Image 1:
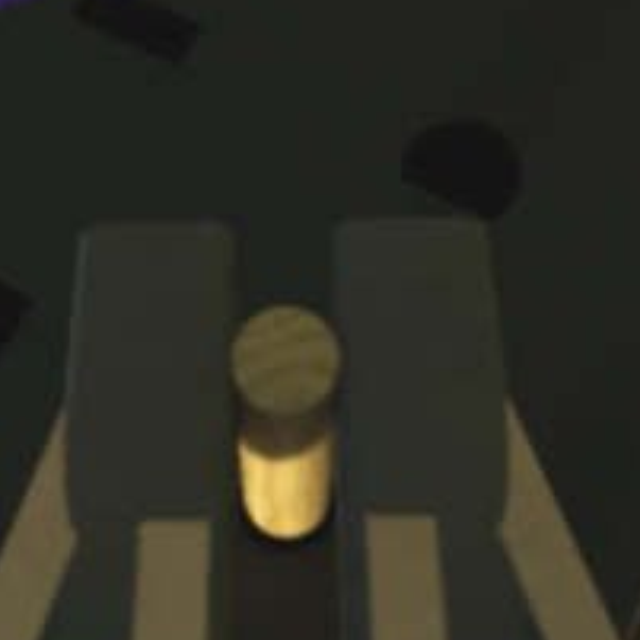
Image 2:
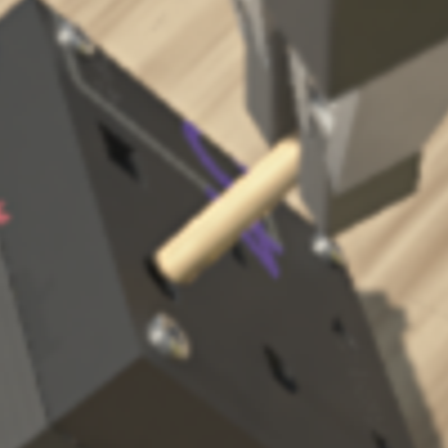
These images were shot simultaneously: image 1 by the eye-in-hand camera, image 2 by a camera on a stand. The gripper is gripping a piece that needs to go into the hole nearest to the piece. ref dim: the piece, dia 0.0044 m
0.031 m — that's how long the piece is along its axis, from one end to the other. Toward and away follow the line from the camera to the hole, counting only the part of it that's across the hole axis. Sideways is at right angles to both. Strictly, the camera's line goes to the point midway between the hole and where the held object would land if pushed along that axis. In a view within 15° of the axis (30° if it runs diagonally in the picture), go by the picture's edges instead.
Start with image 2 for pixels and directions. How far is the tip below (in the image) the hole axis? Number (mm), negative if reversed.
-0.1

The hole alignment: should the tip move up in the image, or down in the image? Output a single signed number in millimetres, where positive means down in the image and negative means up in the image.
0.1

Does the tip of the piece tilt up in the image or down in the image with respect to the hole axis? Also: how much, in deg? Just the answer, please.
Down, 4°

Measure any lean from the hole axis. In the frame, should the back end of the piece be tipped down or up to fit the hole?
down

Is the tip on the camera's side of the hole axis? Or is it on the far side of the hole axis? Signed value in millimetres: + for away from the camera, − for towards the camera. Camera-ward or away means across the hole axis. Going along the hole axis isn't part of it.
-0.5

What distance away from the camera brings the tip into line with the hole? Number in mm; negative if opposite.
0.5

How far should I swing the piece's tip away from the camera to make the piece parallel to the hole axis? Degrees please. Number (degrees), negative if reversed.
-9

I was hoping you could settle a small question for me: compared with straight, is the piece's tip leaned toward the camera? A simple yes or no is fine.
No
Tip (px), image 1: (287, 492)
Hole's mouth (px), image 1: (286, 496)
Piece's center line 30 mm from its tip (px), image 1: (285, 367)
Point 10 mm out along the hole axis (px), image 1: (285, 425)
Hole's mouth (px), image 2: (161, 278)
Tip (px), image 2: (174, 267)
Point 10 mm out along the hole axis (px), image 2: (233, 222)
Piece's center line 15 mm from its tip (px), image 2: (271, 180)
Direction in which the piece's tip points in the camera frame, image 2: [-0.60, 0.50, 0.63]
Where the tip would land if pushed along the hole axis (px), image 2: (159, 278)
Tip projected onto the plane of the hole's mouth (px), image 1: (287, 506)
